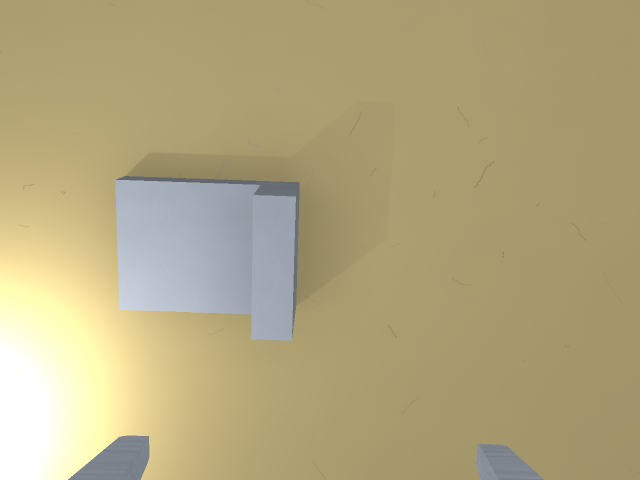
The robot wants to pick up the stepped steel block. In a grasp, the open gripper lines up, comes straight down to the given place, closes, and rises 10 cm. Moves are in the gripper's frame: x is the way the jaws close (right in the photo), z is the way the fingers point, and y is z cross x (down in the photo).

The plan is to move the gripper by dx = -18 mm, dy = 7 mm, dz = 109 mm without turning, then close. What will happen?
The fingers miss it, and close on air.
